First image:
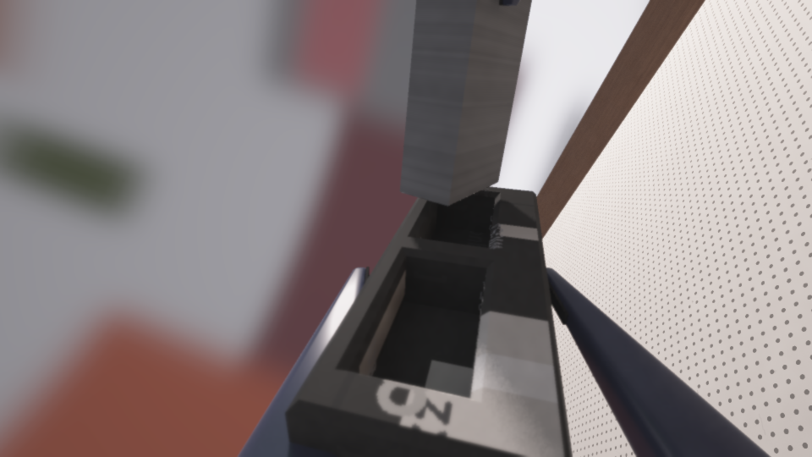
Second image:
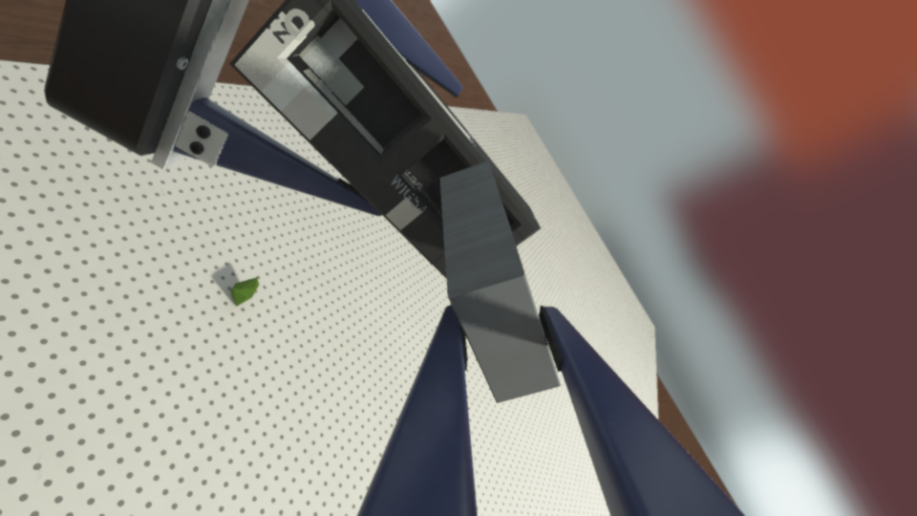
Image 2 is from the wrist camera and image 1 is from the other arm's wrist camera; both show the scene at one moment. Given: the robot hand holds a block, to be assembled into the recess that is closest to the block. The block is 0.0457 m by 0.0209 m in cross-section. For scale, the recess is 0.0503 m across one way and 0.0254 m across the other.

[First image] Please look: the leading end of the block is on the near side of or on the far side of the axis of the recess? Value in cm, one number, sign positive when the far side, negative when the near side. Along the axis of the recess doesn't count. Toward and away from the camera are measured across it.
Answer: 0.93

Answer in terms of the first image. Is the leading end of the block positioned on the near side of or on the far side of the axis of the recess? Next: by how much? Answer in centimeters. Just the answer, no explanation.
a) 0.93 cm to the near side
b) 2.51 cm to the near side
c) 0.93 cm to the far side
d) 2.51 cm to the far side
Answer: c

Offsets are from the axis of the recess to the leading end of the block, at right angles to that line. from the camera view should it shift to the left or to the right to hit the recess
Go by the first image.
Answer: to the right

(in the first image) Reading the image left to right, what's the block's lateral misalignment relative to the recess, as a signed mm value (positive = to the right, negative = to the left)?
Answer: -3.8 mm

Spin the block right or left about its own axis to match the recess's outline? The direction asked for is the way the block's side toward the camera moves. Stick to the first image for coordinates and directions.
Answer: Right

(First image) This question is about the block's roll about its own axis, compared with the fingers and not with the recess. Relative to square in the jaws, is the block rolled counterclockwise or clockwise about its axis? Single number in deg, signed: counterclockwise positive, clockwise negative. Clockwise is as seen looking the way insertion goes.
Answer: 21.8

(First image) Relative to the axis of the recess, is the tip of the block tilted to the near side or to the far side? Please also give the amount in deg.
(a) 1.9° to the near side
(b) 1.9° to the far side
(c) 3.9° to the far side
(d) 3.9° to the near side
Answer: d

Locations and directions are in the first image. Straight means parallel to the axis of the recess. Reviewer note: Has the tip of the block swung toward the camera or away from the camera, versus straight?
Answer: The tip has swung 3.9° toward the camera.

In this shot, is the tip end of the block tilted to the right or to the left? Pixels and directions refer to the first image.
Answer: It's tilted to the left.

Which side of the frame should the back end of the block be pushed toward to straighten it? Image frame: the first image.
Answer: Left
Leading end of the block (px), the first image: (452, 187)
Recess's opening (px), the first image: (460, 211)
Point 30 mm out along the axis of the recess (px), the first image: (467, 134)
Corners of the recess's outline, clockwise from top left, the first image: (438, 187), (495, 193), (489, 245), (414, 234)
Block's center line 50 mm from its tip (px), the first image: (471, 53)
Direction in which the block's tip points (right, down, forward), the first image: [-0.08, 0.92, 0.38]
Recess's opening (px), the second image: (458, 202)
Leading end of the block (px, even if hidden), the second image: (480, 215)
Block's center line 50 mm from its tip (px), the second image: (495, 283)
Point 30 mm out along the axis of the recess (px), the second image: (462, 230)
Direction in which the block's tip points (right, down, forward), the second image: [-0.05, -0.54, 0.84]
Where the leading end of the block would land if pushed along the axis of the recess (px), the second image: (479, 210)
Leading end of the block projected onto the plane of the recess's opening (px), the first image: (451, 202)
